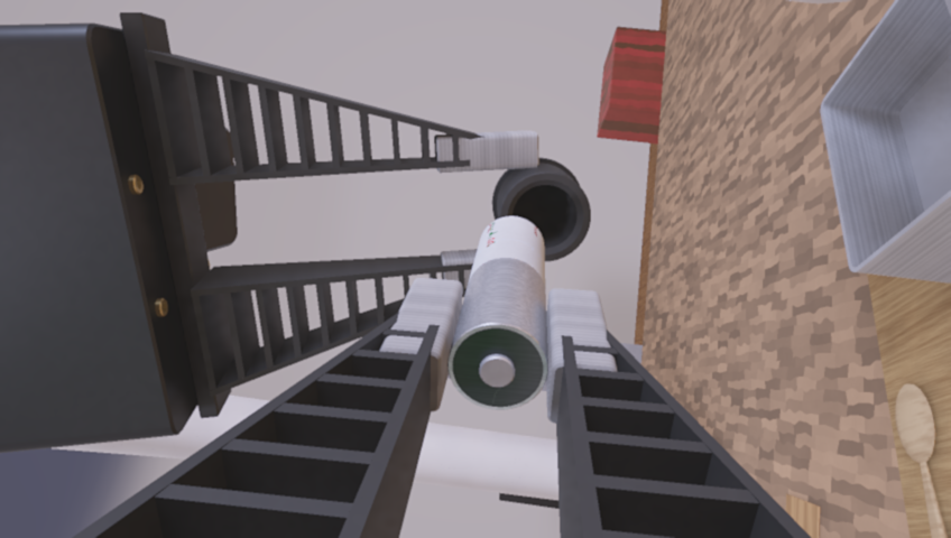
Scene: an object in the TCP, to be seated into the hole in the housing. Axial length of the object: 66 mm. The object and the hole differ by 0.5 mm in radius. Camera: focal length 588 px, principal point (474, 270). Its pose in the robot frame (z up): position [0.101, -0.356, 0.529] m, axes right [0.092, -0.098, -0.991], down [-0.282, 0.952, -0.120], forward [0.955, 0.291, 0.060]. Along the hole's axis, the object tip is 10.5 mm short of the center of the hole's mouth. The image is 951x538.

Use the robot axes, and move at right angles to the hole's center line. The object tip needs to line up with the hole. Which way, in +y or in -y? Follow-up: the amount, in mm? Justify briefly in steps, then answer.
Move right ≈ 10.5 mm, along [0.09, -0.10, -0.99]
Move down in the image ≈ -6.1 mm, along [0.01, 1.00, -0.10]
y: 10.5 × -0.1 + -6.1 × 1.0 = -7.2 mm
=> -y, 7.2 mm
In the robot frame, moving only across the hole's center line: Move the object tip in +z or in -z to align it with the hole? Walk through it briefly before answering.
Move right ≈ 10.5 mm, along [0.09, -0.10, -0.99]
Move down in the image ≈ -6.1 mm, along [0.01, 1.00, -0.10]
z: 10.5 × -0.99 + -6.1 × -0.1 = -9.8 mm
=> -z
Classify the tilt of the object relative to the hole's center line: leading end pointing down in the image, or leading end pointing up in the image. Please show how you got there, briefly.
Leading end at (511, 247)
50 mm back along its center line: (501, 330)
If it were straight, that would be at (526, 310)
The difference has a component of 20.3 px down in the image
At about 4.6 px/mm, that's 20.3 / 4.6 = 4.4 mm
Its back end leans asin(4.4 / 50) = 5° that way, so its leading end points up in the image
=> Up
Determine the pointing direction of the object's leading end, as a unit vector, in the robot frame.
[1.00, -0.10, 0.00]
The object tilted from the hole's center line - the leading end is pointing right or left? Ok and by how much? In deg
Right, 6°
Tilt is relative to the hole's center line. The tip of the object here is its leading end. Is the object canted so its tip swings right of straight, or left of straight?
Right
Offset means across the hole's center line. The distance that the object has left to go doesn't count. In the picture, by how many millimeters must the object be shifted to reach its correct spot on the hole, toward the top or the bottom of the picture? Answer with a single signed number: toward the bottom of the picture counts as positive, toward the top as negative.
-6.1 mm
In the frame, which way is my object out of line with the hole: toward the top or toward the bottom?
bottom
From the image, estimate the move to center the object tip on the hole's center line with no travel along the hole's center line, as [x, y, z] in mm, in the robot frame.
[0.9, -7.1, -9.8]
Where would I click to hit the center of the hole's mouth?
(545, 218)
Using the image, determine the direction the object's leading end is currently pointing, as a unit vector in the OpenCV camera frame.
[0.10, -0.37, 0.92]
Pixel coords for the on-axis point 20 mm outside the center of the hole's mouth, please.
(553, 233)
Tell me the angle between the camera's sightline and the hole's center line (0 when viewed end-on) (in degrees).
14°
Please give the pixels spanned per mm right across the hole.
3.4
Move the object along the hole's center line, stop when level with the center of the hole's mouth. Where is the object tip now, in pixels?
(509, 238)
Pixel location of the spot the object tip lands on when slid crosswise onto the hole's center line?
(549, 226)
